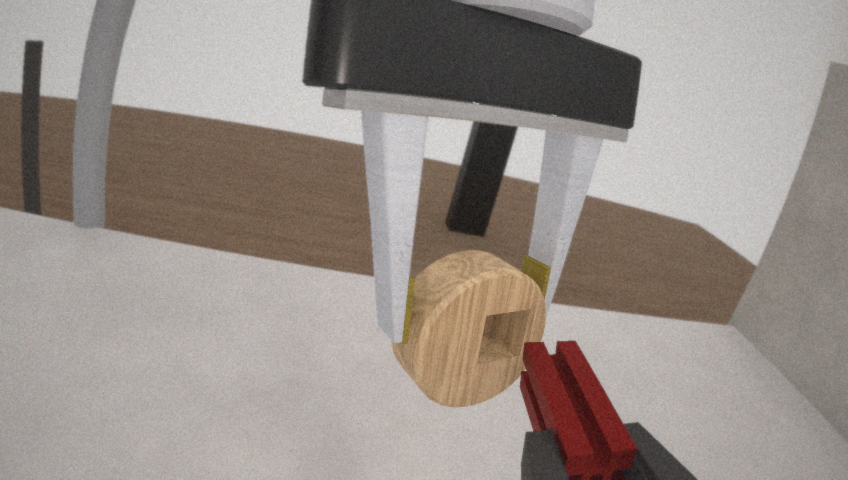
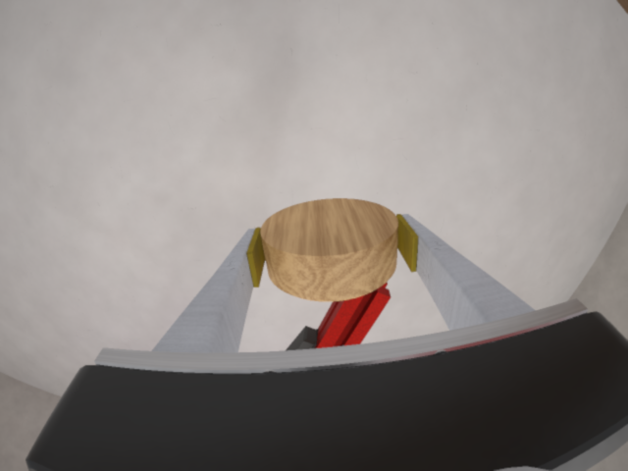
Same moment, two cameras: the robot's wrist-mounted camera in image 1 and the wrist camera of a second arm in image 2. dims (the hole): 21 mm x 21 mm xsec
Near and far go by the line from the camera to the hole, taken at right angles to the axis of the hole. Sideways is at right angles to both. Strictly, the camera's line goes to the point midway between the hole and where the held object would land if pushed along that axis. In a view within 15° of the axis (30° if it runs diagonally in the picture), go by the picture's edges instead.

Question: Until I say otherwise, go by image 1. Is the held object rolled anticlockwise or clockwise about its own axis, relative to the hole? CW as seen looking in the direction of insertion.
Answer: Anticlockwise

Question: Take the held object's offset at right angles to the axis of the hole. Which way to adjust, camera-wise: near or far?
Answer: Near.

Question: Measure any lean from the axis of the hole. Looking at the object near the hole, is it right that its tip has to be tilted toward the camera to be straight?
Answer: Yes

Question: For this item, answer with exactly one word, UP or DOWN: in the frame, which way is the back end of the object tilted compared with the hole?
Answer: DOWN

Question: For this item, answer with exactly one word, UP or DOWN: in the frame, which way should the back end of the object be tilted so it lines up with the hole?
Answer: UP
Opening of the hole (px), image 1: (503, 336)
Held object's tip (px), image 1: (547, 364)
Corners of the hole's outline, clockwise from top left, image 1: (486, 315), (530, 309), (519, 355), (476, 364)
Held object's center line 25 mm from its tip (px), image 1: (563, 401)
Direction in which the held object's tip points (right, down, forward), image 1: [0.00, -0.28, 0.96]
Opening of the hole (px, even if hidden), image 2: (347, 265)
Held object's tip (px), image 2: (371, 280)
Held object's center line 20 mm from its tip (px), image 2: (354, 309)
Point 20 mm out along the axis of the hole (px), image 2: (349, 299)
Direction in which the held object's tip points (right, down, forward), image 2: [0.37, -0.85, -0.36]
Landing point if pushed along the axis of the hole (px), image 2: (371, 255)
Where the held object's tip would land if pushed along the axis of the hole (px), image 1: (525, 346)

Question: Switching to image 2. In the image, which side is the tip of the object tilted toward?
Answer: Right

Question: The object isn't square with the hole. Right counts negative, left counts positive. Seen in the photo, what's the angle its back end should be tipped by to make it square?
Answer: -27°
